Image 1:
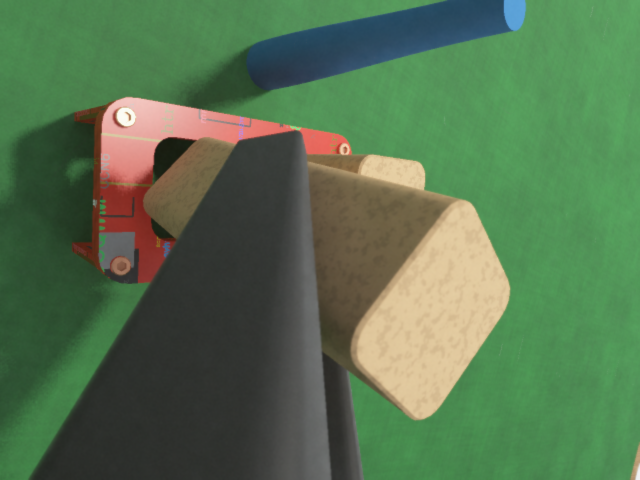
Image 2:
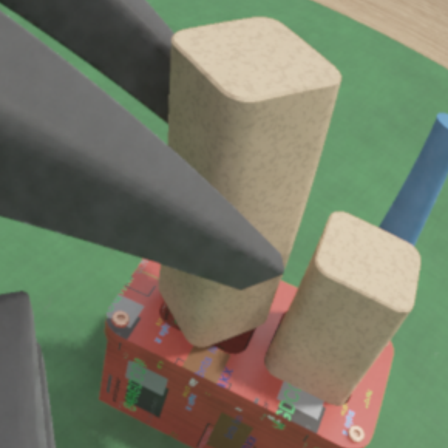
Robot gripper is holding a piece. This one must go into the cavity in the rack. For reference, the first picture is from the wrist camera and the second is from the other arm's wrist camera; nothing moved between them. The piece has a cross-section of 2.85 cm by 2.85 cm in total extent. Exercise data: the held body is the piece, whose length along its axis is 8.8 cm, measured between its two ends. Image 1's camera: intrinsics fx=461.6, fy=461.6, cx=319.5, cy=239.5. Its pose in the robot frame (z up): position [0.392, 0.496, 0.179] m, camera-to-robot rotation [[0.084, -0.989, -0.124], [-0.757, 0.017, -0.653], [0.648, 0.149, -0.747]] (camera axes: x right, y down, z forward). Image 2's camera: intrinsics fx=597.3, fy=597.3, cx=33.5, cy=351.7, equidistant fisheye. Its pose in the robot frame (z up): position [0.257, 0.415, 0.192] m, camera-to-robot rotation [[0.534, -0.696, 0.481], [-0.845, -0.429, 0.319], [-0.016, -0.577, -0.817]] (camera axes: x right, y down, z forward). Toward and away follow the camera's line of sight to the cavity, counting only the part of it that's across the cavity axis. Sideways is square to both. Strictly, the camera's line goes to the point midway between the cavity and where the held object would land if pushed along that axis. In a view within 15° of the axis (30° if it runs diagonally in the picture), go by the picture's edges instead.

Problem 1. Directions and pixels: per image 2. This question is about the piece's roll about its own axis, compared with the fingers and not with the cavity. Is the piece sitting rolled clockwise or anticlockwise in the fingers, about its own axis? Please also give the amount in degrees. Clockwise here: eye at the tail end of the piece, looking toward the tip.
Anticlockwise, 19 deg
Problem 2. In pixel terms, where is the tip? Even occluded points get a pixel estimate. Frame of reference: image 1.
(205, 199)
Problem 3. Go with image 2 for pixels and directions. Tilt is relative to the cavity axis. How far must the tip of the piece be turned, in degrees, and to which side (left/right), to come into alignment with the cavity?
4 degrees, left
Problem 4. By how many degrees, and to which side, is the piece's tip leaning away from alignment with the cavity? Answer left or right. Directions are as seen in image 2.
4 degrees, right
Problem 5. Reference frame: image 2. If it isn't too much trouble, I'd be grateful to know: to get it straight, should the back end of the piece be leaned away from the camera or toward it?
Away
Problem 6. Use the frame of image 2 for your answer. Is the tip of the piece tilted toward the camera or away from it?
away
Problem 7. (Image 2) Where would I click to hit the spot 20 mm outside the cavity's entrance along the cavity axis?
(228, 263)
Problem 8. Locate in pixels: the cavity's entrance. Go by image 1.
(202, 191)
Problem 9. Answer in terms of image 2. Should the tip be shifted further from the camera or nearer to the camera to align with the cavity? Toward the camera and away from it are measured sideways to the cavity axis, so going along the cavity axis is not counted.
Further
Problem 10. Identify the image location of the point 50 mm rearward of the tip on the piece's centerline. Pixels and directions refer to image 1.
(301, 247)
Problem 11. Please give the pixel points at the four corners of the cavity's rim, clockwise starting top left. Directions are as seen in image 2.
(189, 259), (270, 296), (241, 360), (153, 318)
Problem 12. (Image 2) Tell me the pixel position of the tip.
(212, 300)
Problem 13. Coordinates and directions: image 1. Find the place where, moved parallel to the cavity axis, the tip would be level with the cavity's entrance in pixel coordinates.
(198, 197)
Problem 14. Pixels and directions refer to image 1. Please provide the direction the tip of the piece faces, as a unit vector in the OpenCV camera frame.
[-0.60, -0.27, 0.76]
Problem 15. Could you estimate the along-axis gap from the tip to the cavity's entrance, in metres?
0.0042 m
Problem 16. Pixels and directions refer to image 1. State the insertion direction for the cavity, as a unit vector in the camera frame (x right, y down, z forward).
[-0.65, -0.15, 0.75]
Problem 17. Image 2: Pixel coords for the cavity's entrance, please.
(214, 306)
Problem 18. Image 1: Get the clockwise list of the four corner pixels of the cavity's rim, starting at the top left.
(154, 134), (248, 146), (242, 240), (150, 242)
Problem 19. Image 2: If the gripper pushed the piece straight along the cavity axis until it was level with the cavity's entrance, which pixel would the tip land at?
(209, 309)
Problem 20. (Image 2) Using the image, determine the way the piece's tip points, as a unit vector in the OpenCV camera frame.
[0.12, 0.51, 0.85]
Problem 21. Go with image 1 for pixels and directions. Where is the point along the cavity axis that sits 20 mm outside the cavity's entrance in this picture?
(235, 196)
